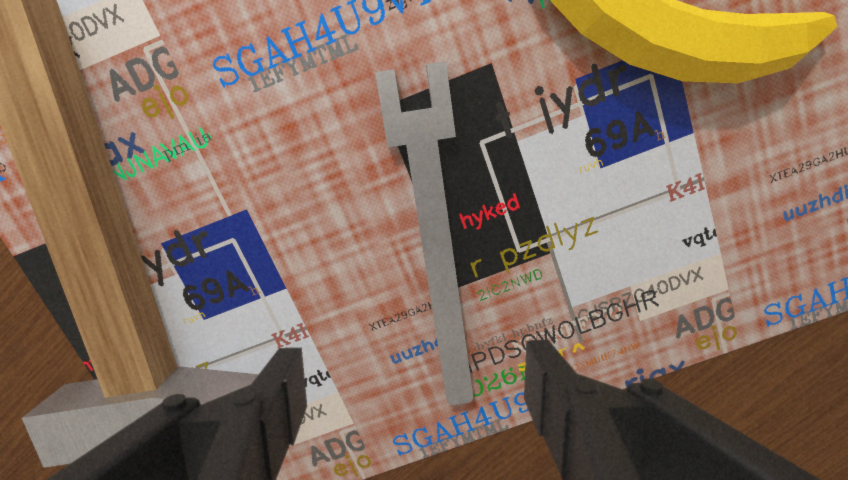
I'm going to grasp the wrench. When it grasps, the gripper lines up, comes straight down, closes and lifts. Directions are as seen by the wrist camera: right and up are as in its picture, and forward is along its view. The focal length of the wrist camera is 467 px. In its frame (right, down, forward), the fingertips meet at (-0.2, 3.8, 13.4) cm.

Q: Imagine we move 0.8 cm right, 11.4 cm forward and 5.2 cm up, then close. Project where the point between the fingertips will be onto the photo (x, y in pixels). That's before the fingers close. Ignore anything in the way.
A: (434, 214)

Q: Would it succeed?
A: Yes.

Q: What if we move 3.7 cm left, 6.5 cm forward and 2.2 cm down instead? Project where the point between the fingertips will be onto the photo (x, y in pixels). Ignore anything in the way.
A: (330, 382)

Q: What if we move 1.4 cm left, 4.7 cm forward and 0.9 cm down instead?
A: (382, 361)

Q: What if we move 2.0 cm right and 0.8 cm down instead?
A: (484, 403)
